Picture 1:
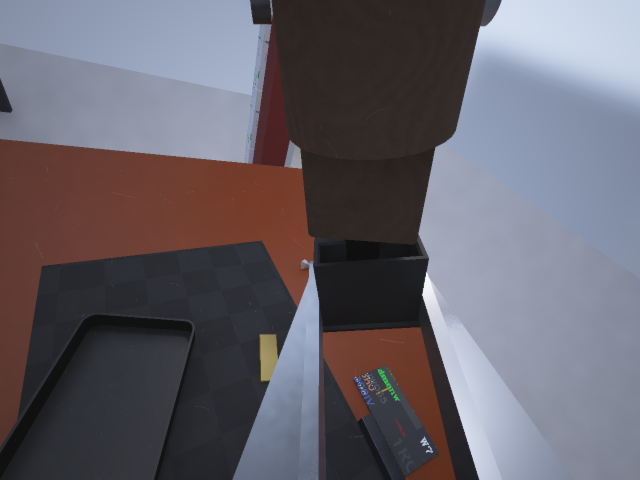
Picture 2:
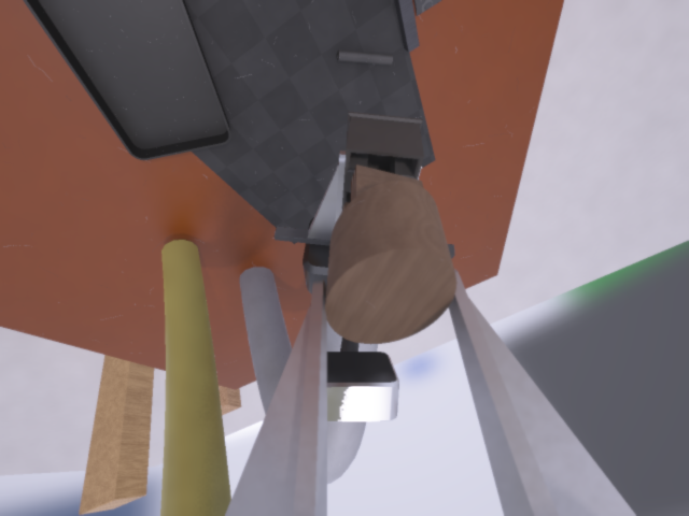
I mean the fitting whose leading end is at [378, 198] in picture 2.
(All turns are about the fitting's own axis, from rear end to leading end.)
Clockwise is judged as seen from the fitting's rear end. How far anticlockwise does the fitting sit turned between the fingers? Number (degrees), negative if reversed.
-19.7

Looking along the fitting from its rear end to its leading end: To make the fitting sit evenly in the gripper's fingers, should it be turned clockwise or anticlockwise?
Anticlockwise

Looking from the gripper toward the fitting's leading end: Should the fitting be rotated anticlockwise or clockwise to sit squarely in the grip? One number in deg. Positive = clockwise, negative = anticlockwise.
-19.7

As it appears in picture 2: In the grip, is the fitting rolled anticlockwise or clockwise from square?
Clockwise
